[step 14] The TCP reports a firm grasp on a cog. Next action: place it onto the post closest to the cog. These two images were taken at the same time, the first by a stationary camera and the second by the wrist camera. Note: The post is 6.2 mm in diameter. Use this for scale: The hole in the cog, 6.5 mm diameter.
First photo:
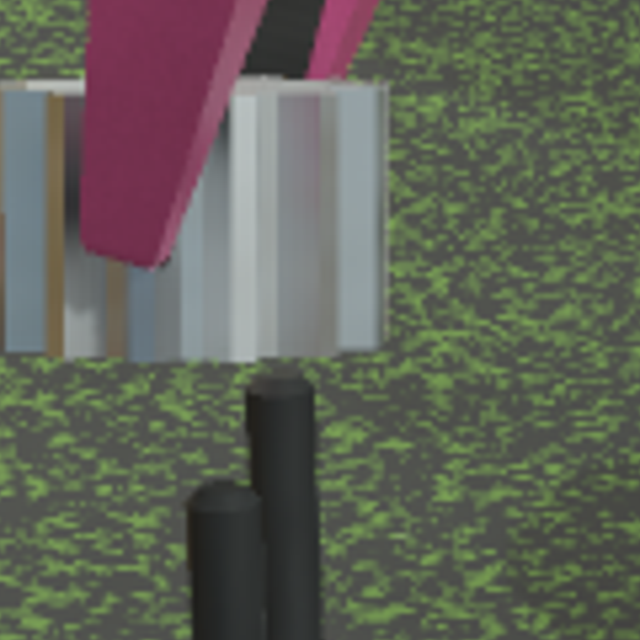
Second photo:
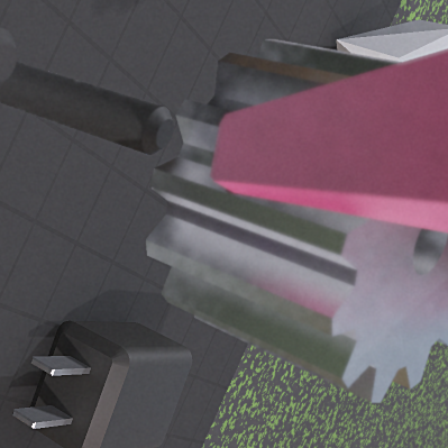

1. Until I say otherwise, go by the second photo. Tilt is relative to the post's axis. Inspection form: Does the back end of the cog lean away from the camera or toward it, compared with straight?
The back end leans 9.0° toward the camera.
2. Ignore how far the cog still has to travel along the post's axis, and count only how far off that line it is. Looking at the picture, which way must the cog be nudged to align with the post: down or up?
Up
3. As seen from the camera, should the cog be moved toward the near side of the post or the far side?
far
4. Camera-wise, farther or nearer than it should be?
Nearer
